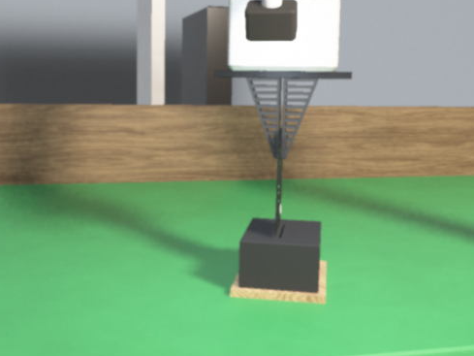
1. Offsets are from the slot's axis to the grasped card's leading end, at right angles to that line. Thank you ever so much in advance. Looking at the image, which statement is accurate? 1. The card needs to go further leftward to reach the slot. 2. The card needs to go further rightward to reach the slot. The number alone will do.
2
